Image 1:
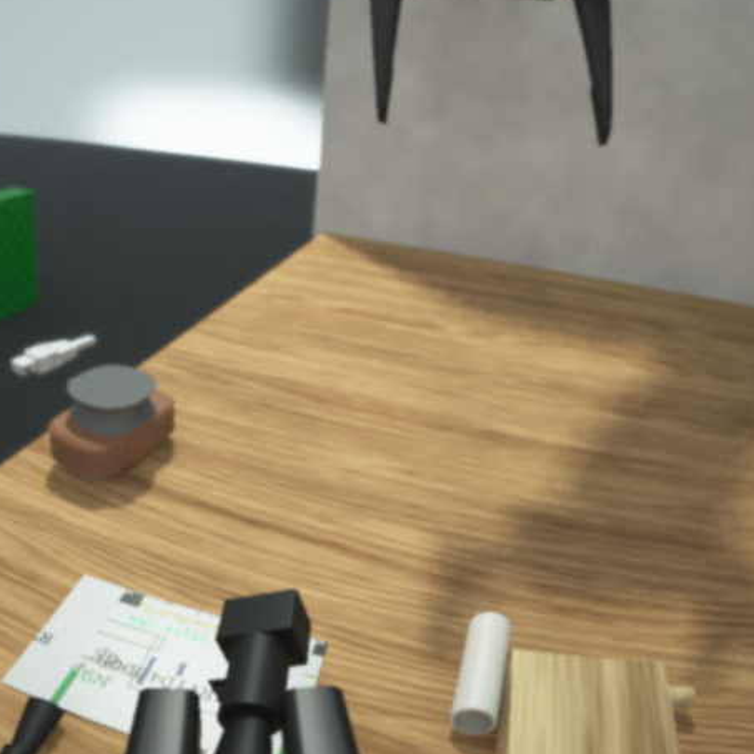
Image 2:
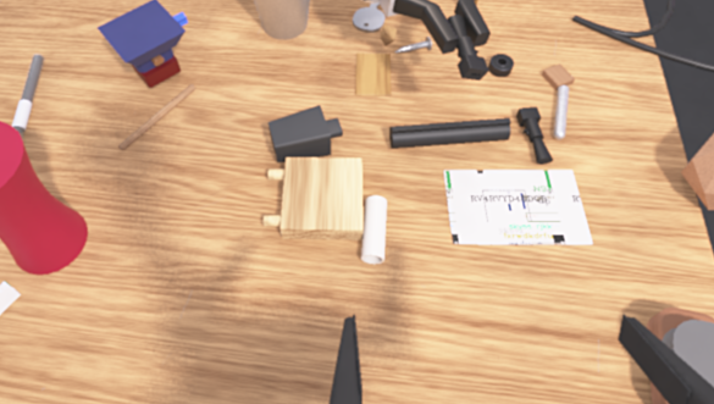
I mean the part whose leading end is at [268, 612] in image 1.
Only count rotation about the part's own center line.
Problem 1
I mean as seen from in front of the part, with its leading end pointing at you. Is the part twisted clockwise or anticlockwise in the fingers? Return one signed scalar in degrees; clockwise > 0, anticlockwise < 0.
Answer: 19
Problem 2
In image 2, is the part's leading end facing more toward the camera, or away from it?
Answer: toward
